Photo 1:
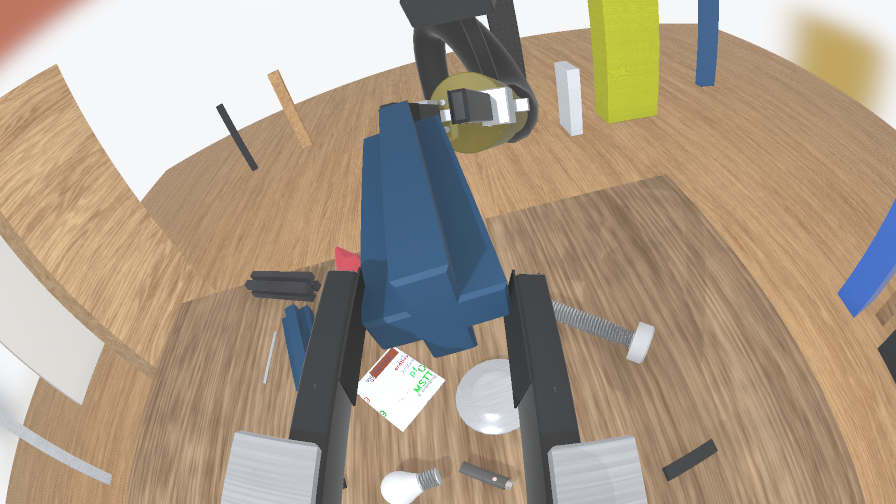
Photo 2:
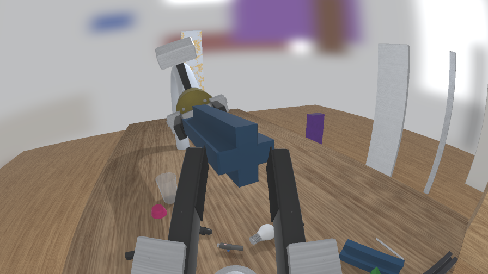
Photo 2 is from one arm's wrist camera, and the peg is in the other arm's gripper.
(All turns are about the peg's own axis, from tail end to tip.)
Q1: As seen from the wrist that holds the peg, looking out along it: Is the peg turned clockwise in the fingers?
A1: no

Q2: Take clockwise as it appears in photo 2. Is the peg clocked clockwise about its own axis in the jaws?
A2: yes

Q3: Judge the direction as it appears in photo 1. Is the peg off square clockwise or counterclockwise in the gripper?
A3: counterclockwise

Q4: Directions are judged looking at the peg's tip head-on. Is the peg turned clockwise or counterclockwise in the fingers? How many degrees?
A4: clockwise, 16°
